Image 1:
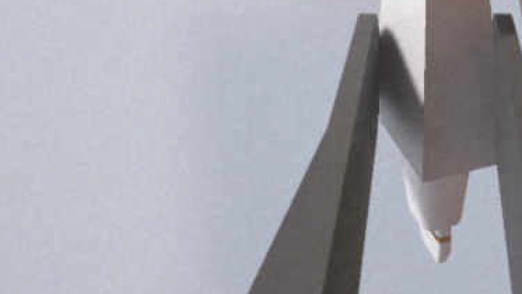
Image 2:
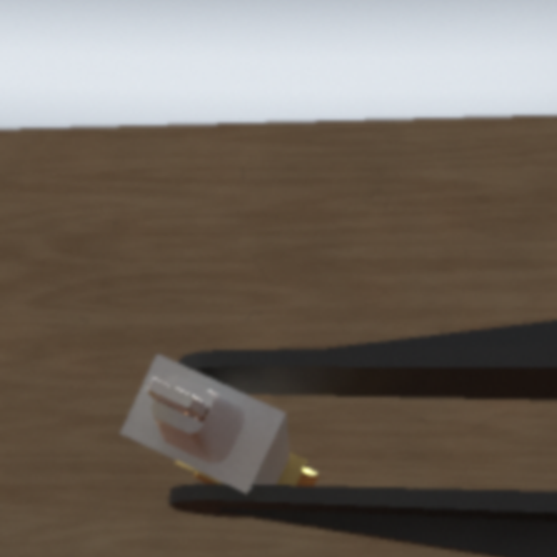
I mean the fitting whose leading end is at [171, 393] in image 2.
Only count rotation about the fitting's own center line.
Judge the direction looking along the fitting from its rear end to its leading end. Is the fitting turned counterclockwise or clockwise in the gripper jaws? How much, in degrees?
23° counterclockwise
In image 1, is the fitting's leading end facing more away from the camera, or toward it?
away
